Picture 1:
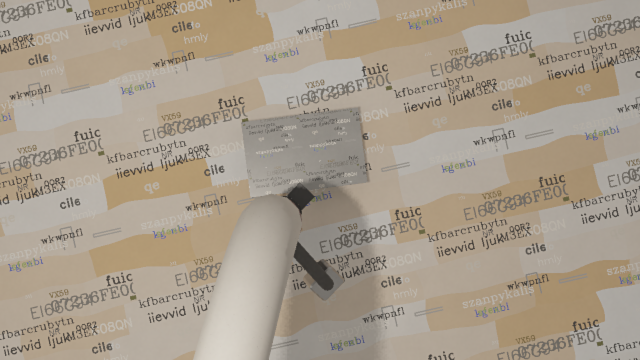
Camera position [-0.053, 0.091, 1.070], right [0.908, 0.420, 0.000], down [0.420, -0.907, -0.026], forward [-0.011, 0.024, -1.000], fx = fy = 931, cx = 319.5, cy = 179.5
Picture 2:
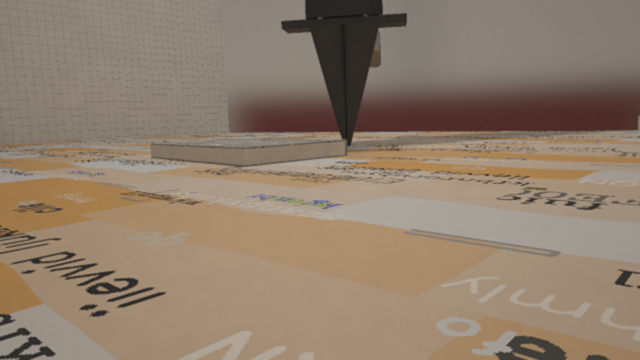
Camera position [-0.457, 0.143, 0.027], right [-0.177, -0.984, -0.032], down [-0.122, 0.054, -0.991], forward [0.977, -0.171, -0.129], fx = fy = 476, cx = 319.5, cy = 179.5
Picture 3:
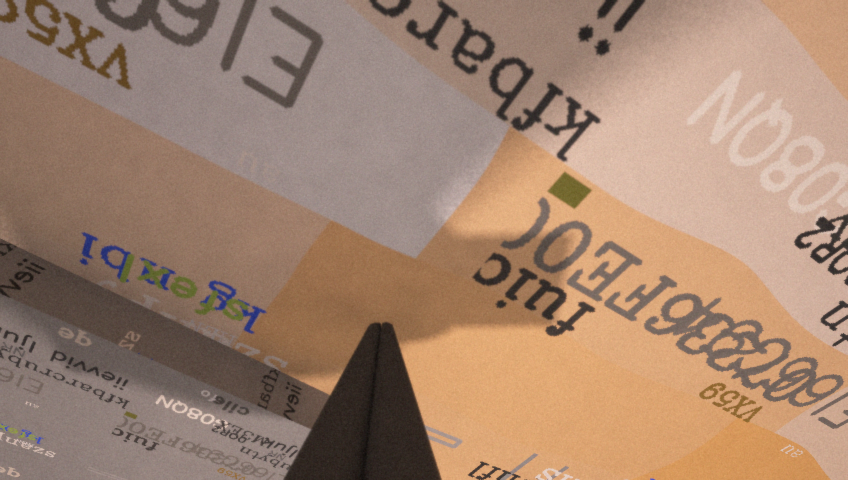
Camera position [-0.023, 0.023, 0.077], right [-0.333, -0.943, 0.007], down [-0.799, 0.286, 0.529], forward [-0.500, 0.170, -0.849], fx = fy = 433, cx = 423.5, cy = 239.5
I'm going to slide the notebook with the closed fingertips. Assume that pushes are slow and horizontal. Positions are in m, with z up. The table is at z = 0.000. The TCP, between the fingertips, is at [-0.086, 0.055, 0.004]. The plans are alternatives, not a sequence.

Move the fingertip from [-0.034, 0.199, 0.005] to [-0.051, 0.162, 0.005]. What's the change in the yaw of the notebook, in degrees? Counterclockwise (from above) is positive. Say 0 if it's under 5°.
-7

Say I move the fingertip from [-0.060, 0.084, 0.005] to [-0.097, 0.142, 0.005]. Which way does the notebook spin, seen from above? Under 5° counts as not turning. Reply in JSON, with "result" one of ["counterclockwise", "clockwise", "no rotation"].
{"result": "no rotation"}

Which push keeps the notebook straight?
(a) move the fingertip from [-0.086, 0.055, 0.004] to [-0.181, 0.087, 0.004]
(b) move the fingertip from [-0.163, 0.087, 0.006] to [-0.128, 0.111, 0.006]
(b)

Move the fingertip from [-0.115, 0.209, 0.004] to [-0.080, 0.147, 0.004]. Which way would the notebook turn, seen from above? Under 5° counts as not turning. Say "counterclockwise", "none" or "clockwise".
clockwise

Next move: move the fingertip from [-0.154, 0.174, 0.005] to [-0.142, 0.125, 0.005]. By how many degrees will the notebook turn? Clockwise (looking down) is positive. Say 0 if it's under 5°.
-20

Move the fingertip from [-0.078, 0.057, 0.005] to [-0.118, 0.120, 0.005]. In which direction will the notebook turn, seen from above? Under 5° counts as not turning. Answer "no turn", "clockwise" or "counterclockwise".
clockwise

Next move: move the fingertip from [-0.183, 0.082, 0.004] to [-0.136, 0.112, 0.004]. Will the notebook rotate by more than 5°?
No.

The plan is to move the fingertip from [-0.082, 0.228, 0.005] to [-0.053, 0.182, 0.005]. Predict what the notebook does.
It slides, and turns clockwise by about 15° (seen from above).

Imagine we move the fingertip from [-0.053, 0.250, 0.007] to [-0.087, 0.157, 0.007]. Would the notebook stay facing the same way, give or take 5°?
No.

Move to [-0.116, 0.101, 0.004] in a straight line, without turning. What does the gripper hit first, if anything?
The notebook

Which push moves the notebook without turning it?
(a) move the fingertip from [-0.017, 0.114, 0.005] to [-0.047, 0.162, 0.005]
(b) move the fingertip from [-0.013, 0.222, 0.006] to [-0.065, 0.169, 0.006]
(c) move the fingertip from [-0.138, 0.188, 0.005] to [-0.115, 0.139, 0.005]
(b)

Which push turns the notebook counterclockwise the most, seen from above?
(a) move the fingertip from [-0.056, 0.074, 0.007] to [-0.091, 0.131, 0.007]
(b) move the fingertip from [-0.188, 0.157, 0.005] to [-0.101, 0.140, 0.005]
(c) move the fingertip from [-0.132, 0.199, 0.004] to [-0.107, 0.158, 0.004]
(b)

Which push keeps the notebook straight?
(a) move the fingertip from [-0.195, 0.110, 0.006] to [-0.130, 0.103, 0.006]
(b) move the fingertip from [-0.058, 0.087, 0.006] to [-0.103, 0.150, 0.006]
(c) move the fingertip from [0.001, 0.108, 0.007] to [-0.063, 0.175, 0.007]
(b)
